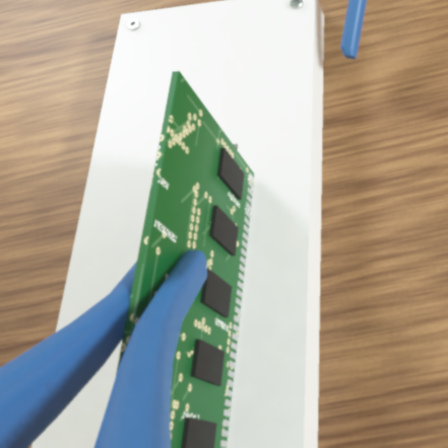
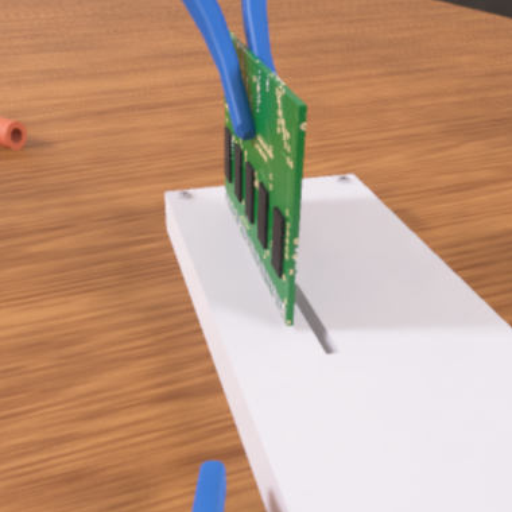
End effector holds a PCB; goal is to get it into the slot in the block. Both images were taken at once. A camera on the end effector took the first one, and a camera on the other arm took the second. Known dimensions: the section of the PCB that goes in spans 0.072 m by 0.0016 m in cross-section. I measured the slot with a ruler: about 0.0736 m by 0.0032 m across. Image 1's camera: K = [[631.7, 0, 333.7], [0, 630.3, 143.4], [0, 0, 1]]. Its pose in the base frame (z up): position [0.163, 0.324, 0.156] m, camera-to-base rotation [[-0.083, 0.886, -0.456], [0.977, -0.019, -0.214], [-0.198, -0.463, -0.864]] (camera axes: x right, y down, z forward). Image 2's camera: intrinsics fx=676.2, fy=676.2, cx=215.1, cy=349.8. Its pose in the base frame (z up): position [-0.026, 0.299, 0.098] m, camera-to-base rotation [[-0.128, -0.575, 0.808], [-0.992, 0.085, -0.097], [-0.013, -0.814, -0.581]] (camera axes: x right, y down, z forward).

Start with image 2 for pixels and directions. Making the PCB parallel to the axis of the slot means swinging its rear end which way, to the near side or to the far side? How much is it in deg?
0 degrees

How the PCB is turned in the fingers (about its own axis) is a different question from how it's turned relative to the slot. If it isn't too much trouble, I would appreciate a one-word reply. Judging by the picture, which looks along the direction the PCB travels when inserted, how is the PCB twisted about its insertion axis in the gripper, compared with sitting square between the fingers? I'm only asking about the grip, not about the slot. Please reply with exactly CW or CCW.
CW

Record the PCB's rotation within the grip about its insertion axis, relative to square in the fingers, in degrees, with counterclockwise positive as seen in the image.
-2°

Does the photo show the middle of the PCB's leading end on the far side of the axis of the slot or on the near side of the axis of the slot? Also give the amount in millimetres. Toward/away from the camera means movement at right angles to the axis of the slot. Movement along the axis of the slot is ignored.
Far side, 7.5 mm

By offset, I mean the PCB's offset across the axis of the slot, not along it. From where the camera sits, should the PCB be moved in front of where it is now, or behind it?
in front

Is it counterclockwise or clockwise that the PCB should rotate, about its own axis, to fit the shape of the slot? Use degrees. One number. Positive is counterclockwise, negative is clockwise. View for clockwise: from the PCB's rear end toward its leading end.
+2

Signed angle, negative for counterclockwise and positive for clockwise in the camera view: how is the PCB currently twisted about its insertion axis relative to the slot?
2°

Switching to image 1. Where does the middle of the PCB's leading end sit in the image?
[237, 312]

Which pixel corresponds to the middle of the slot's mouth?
[220, 275]

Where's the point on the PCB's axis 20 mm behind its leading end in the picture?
[205, 290]

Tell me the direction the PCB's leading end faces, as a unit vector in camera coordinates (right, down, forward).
[0.20, 0.46, 0.86]

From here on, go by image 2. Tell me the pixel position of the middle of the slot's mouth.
[283, 271]

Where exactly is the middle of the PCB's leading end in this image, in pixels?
[253, 253]

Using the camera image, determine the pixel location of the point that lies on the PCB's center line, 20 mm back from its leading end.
[255, 181]

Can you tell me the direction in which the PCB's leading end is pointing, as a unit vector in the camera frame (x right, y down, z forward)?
[0.01, 0.81, 0.58]

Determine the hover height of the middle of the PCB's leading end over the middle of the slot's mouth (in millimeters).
1.2 mm

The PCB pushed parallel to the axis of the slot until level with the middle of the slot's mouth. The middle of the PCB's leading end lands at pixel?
[253, 257]

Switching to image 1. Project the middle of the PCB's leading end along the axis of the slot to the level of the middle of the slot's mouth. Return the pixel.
[239, 313]
